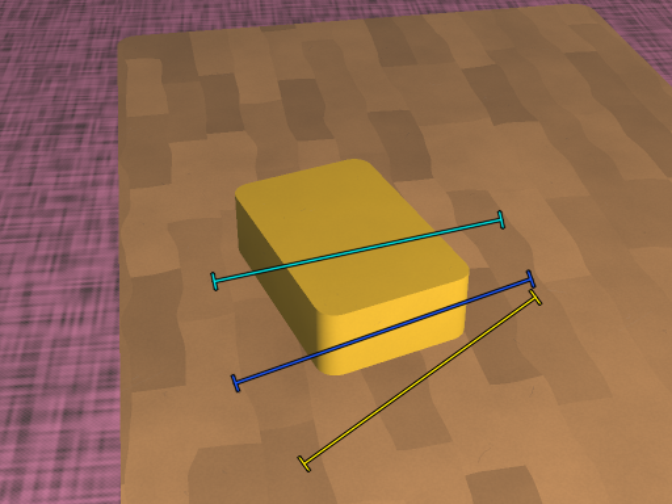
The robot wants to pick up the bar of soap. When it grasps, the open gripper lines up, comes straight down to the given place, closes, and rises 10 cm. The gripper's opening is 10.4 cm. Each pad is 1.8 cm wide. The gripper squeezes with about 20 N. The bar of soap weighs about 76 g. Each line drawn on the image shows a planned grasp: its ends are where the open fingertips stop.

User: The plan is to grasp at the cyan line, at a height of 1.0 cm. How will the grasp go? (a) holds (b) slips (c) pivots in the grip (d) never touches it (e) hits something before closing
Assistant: a
